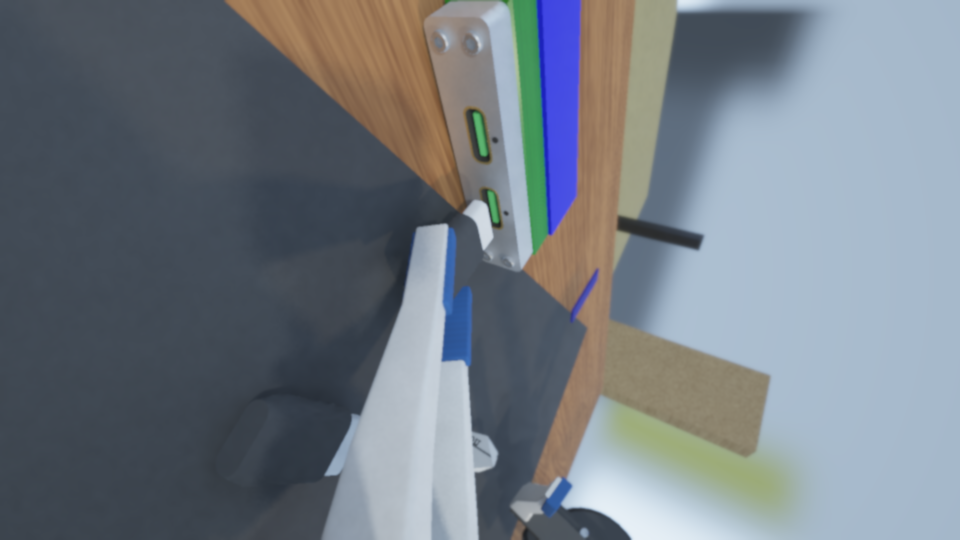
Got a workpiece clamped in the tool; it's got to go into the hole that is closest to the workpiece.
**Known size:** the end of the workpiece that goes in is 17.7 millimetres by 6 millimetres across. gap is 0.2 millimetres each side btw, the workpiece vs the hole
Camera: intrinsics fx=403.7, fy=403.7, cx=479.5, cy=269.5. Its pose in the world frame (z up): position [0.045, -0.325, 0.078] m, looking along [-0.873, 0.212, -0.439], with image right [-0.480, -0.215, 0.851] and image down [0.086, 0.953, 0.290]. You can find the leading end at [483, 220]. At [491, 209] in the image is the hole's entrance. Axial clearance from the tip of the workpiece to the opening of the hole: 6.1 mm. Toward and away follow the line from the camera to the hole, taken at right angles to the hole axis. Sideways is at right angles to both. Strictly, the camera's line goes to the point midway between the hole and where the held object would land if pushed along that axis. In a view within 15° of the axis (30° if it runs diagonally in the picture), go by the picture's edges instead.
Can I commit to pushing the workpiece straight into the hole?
Yes. It's lined up and straight, so slide it straight in.
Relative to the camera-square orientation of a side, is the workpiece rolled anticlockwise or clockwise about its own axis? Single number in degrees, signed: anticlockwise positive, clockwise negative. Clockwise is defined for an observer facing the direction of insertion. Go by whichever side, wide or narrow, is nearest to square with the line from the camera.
35
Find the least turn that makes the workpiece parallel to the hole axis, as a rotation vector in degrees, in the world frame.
[0, 0, 0]
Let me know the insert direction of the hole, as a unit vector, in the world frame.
[-0.74, -0.67, 0.00]
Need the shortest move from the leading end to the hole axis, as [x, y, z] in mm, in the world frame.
[0.0, 0.0, 0.0]
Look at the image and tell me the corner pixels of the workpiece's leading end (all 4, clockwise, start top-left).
[471, 198], [486, 202], [494, 240], [479, 236]
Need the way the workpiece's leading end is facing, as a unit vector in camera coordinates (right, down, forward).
[0.50, -0.70, 0.51]
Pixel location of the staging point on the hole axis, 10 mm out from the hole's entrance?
[477, 227]
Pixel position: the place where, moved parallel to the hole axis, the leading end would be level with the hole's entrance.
[491, 209]
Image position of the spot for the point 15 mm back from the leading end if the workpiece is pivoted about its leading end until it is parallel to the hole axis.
[460, 249]
